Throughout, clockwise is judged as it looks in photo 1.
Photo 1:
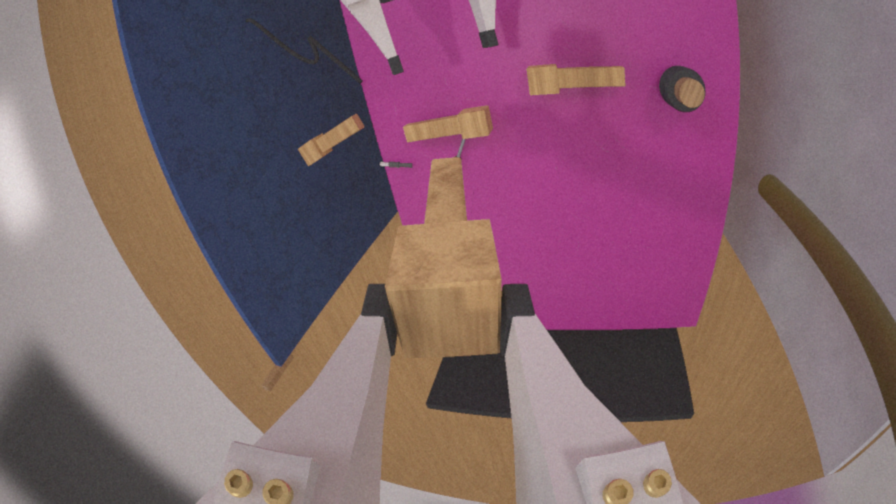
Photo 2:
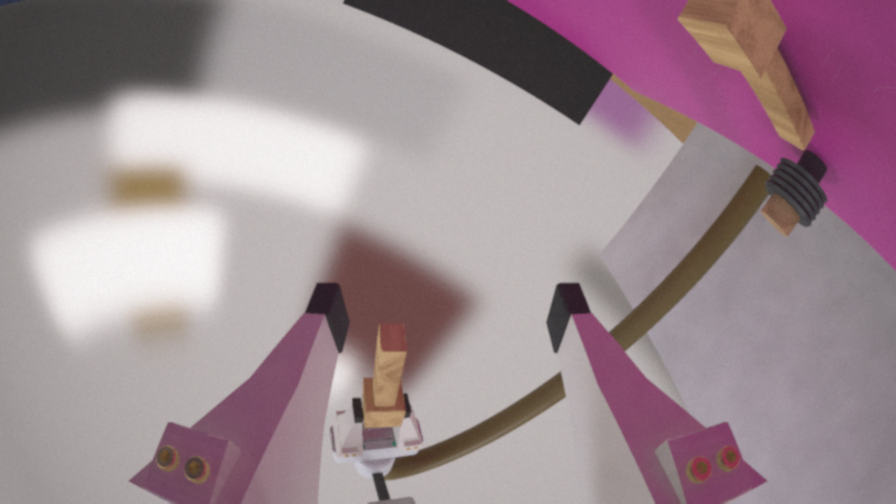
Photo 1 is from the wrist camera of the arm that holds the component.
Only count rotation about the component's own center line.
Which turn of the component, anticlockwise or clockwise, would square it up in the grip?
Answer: clockwise
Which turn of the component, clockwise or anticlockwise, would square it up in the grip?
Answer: clockwise
